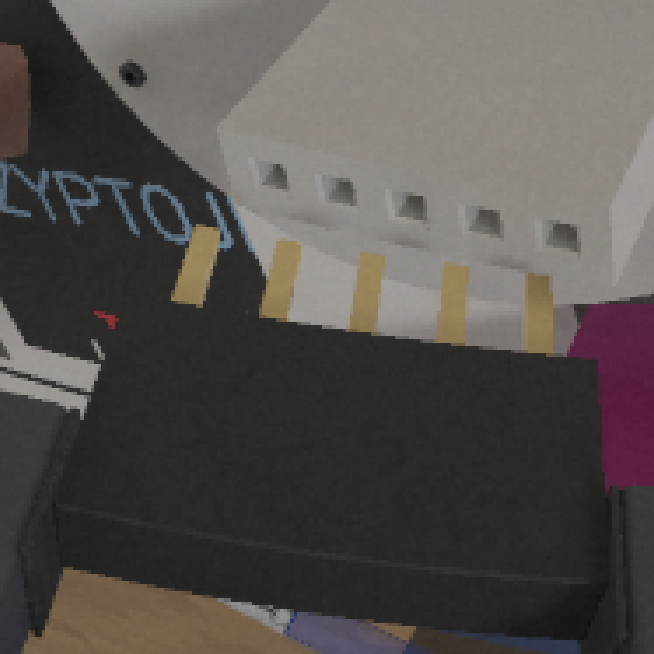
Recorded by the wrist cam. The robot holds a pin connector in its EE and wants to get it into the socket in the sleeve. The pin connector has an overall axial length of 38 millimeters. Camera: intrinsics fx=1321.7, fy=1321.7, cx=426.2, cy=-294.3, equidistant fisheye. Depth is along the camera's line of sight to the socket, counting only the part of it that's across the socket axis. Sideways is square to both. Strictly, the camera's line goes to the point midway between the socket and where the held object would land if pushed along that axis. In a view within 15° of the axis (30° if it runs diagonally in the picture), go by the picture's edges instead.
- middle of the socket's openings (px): (406, 209)
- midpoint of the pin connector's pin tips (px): (371, 262)
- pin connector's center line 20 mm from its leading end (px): (349, 415)
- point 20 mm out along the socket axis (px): (313, 345)
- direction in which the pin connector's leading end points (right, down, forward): [0.06, -0.31, 0.95]
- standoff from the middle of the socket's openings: 8.0 mm
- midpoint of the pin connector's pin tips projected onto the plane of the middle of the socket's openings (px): (406, 210)
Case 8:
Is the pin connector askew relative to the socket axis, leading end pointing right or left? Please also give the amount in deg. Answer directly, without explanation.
left, 17°
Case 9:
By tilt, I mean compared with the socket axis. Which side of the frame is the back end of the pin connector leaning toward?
Right
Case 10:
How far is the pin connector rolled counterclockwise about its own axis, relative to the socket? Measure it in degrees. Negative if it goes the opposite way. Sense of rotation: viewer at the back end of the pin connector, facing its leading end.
-13
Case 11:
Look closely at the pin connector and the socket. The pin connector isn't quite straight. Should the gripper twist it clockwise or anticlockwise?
anticlockwise
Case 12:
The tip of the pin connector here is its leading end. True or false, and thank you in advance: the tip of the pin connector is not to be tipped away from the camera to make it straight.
True
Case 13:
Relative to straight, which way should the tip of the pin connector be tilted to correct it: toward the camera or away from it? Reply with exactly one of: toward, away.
toward
